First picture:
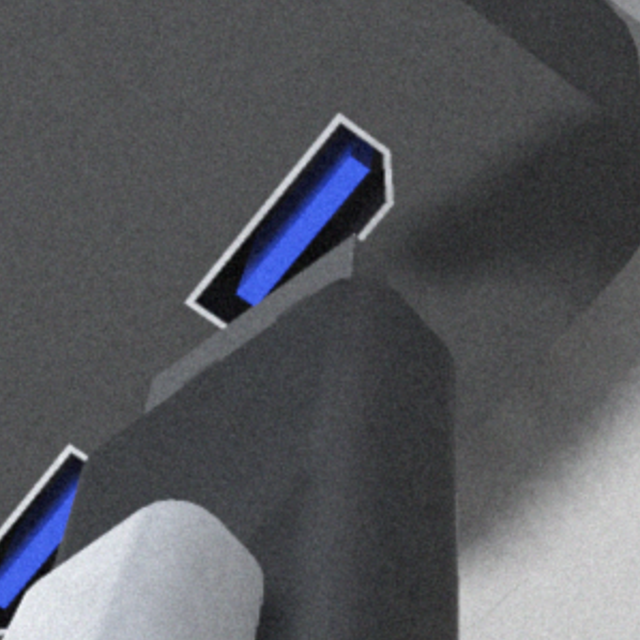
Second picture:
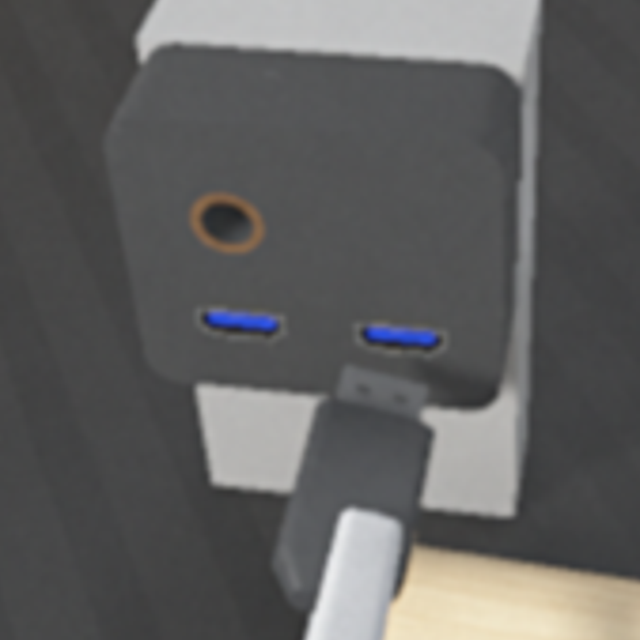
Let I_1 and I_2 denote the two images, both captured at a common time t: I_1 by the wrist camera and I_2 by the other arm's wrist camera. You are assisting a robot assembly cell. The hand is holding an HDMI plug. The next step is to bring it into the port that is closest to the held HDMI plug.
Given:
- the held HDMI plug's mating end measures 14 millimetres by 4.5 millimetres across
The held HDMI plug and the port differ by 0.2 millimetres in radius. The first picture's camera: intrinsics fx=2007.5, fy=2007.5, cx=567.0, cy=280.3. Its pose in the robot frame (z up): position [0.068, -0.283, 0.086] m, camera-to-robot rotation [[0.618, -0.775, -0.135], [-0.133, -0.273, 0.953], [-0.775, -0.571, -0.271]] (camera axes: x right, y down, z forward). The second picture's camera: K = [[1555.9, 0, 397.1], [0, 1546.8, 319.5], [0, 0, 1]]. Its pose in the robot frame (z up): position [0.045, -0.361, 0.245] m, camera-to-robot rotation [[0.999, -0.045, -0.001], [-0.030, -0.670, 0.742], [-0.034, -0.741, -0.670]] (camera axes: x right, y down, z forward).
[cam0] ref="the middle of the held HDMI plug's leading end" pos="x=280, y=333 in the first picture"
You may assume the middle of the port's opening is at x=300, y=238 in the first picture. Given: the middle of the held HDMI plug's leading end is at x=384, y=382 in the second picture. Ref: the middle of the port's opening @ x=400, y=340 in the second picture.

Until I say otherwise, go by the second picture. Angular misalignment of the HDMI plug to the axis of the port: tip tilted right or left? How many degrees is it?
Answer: Left, 1 degree
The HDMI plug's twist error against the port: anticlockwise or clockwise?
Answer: The twist error is clockwise.
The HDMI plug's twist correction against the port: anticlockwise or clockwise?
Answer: The twist correction is anticlockwise.
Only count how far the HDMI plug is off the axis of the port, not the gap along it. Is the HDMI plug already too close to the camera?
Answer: No
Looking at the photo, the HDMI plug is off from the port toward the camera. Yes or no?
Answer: No
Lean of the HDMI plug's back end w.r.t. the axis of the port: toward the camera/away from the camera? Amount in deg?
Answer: Away, 4 degrees
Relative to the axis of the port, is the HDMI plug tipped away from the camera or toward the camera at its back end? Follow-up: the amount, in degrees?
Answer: Away, 4 degrees
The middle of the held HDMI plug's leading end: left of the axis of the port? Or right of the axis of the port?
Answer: Left
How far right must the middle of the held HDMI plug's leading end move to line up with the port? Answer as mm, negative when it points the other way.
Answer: 0.8
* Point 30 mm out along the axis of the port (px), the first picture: x=222, y=513
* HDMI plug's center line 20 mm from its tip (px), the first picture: x=248, y=549
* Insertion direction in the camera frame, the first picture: [0.00, -0.42, 0.91]
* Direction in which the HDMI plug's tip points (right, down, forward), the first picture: [-0.06, -0.46, 0.89]
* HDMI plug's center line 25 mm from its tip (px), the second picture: x=355, y=503
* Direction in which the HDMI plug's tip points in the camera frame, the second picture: [0.17, -0.71, 0.68]
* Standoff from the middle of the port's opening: 9.7 mm
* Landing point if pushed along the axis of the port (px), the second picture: x=394, y=343
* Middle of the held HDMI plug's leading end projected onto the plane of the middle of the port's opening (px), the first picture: x=301, y=259
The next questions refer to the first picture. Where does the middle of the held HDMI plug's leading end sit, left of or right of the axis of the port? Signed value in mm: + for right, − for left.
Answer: 0.4
